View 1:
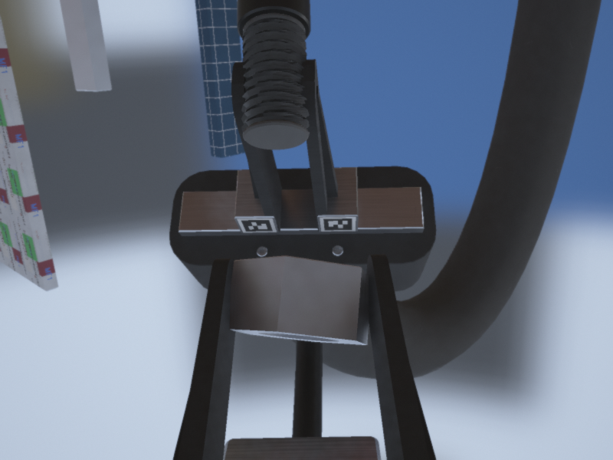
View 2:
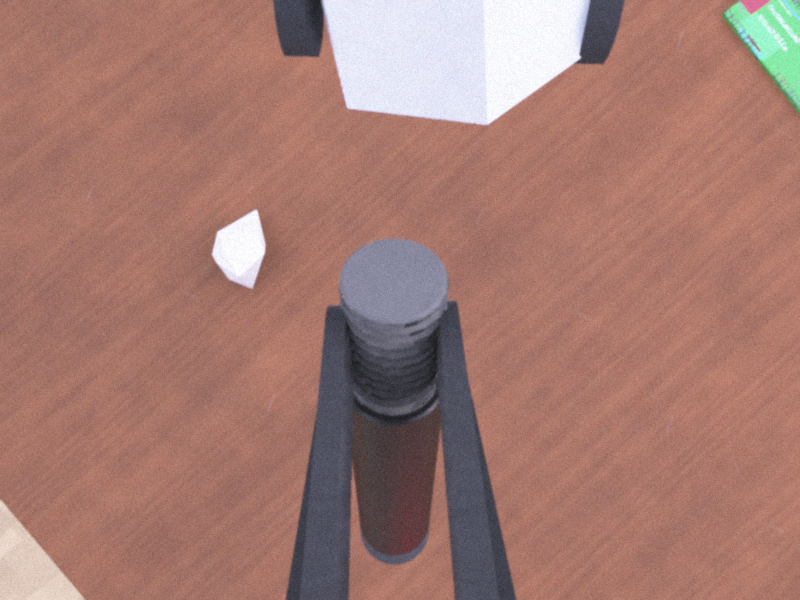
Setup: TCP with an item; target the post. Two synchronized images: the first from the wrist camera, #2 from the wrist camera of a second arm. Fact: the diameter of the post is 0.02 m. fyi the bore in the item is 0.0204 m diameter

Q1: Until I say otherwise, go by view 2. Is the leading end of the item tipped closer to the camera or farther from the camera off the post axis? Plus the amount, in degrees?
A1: 0 degrees
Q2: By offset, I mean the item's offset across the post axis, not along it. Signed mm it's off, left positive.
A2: -7.6 mm
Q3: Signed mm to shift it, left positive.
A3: 7.6 mm
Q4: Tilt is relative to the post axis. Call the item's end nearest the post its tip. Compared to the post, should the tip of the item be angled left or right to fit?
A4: Left.
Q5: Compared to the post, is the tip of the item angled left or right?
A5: Right.
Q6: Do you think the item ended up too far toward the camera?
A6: No
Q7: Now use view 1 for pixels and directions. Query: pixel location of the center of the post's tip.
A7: [275, 138]
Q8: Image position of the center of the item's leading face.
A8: [305, 270]
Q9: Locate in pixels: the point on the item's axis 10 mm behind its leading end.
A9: [301, 309]
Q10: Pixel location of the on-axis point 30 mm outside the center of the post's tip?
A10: [277, 238]
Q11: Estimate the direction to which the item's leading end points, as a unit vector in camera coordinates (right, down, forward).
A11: [0.10, -0.97, 0.24]
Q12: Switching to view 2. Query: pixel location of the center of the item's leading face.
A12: [450, 43]
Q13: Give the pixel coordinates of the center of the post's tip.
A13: [393, 277]
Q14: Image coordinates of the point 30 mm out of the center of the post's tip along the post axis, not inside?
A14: [393, 147]
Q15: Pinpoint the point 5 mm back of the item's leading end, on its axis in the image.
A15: [448, 9]
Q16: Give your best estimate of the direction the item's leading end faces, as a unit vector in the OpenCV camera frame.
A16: [0.12, 0.60, 0.79]
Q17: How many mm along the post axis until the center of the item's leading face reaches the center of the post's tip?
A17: 40.7 mm
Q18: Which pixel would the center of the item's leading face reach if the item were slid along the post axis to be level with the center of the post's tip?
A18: [436, 238]
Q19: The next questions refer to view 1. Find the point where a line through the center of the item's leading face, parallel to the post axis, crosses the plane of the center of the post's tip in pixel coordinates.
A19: [301, 123]
